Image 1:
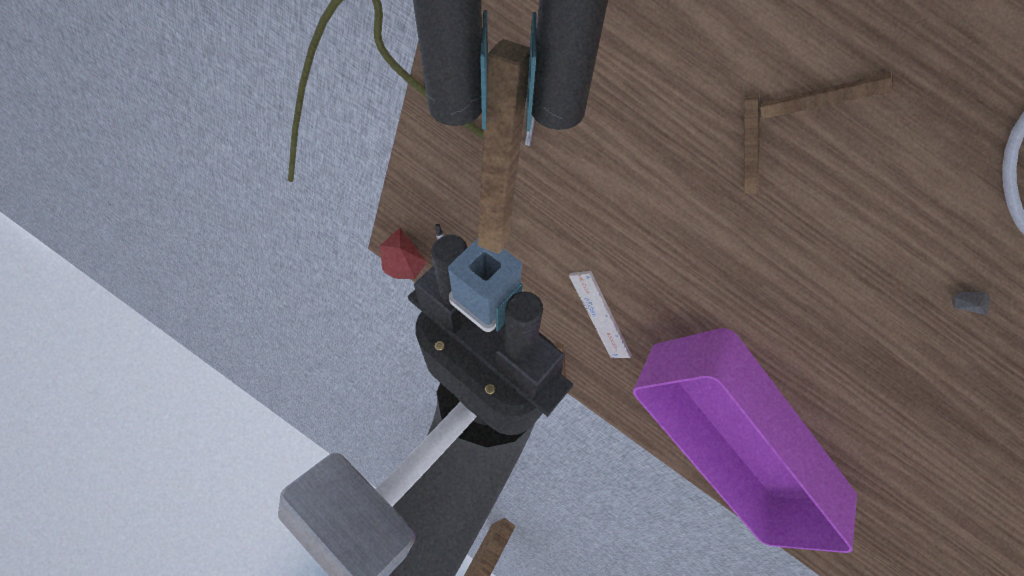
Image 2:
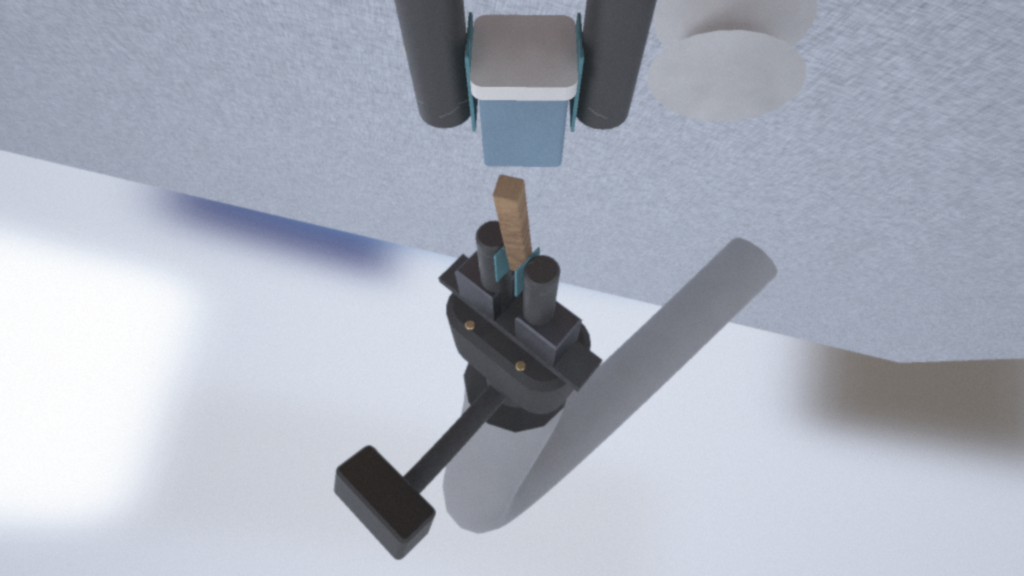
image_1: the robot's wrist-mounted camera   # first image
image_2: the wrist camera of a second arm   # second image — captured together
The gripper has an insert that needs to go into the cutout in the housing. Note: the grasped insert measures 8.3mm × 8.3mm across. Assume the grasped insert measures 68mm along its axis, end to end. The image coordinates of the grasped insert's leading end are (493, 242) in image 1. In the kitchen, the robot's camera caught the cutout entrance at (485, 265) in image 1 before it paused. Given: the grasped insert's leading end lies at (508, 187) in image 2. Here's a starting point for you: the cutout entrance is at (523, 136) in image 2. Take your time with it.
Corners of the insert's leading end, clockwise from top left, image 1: (487, 231), (507, 238), (498, 253), (478, 245)
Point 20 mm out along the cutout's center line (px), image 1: (484, 237)
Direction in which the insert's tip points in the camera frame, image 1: [-0.09, 0.59, 0.80]
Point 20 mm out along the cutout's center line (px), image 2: (522, 183)
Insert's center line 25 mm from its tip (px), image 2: (514, 221)
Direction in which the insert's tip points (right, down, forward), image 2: [-0.08, -0.30, -0.95]
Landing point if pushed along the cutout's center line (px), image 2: (507, 137)
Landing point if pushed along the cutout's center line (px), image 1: (493, 273)

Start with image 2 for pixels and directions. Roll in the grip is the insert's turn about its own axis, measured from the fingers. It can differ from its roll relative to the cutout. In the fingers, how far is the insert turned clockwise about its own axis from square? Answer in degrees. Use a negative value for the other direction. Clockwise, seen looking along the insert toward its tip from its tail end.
23

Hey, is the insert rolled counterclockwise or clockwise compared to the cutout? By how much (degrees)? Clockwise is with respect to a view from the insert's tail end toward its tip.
Counterclockwise, 16°

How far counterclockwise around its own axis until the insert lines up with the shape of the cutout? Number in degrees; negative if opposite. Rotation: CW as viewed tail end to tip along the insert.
-16

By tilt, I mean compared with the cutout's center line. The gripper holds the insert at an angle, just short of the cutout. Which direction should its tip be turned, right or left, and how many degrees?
Right, 4 degrees

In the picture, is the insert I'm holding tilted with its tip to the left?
Yes

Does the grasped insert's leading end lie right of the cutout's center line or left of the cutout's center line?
Left

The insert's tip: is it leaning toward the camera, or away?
toward
